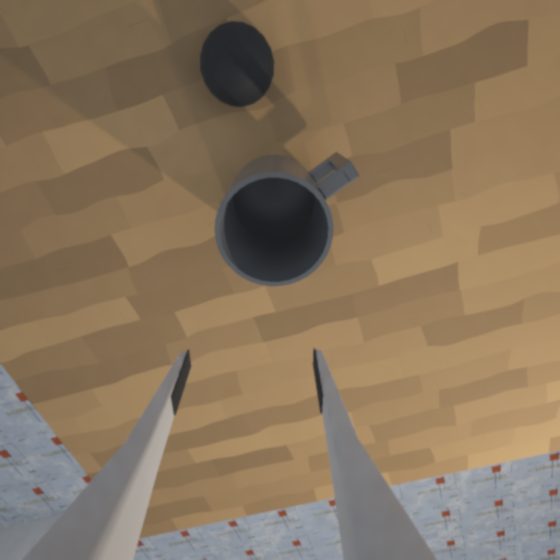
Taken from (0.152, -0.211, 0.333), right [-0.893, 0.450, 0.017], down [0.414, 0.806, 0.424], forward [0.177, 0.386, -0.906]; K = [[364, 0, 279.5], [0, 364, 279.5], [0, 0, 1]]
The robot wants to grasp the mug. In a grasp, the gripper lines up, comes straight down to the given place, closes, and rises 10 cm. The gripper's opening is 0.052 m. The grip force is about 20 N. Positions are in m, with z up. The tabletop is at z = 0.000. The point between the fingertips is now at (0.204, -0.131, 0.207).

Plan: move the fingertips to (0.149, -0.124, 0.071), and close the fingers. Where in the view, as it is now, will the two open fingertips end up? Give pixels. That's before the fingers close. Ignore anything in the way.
(295, 224) and (365, 223)

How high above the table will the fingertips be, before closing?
0.071 m

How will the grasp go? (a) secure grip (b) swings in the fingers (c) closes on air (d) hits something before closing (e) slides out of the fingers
a

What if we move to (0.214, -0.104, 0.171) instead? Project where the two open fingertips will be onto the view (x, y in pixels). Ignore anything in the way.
(215, 359) and (310, 357)

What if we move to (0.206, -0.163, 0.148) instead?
(177, 248) and (273, 247)

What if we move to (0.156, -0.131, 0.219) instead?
(292, 329) and (432, 327)

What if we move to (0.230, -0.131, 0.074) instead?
(197, 263) and (265, 262)

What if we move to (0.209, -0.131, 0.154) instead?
(202, 302) and (296, 301)

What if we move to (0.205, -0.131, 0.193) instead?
(194, 340) and (307, 339)

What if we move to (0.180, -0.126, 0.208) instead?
(244, 347) and (369, 345)

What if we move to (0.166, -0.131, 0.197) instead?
(270, 309) and (390, 308)
